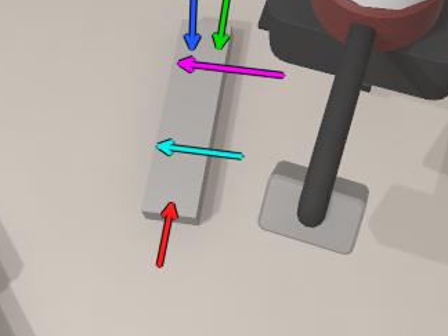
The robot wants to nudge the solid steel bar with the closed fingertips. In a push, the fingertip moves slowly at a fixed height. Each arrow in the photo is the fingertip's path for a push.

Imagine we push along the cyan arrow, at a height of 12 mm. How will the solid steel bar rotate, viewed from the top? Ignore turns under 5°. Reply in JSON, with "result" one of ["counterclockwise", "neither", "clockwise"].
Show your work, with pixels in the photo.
The push goes from (240, 156) to (159, 146).
In the photo, it goes mostly left.
The center of mass is at (190, 118).
The push's line passes below the center of mass.
Pushing left, below the center of mass, turns it clockwise.
Answer: {"result": "clockwise"}
